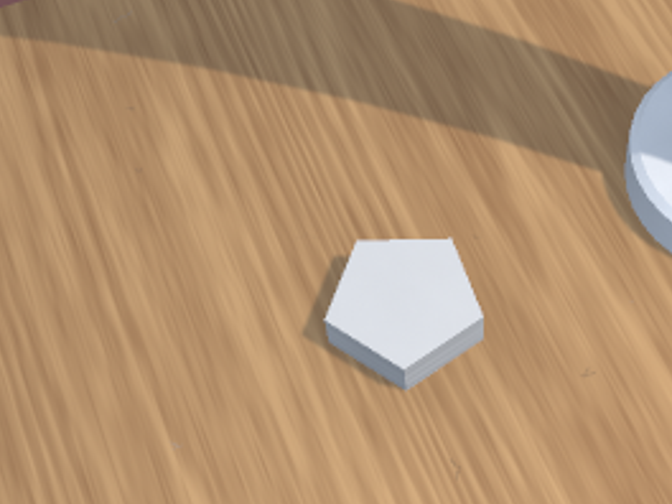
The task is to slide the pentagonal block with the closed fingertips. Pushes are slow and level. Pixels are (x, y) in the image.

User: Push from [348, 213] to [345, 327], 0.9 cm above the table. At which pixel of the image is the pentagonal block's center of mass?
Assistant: [405, 307]

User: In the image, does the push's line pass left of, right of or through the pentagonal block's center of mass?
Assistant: Left of it

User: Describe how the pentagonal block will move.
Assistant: It slides, and turns counterclockwise by about 45° (seen from above).
